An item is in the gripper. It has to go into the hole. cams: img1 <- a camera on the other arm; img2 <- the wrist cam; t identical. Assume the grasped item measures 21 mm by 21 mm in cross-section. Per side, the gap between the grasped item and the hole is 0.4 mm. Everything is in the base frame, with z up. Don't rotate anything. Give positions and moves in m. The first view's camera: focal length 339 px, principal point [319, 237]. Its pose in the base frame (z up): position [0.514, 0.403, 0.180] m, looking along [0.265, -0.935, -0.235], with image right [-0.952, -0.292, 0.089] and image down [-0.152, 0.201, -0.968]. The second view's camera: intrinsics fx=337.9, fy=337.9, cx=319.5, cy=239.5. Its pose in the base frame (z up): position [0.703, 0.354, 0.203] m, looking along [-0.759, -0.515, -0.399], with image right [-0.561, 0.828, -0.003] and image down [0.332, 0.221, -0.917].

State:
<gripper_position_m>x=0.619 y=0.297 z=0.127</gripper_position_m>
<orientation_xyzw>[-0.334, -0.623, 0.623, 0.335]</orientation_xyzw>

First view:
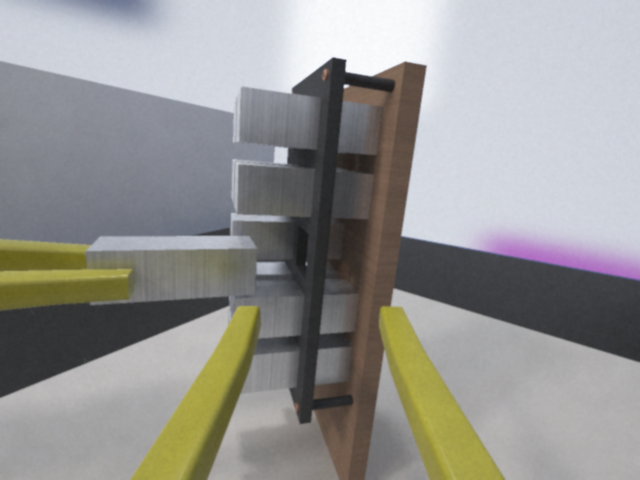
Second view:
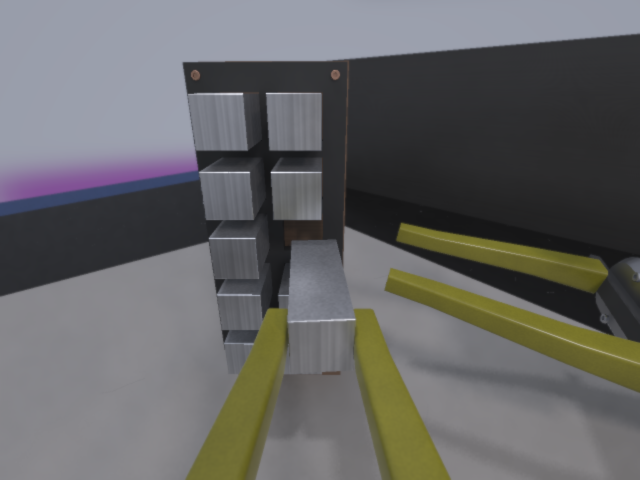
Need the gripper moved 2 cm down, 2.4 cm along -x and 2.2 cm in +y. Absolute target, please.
x=0.595 y=0.319 z=0.107
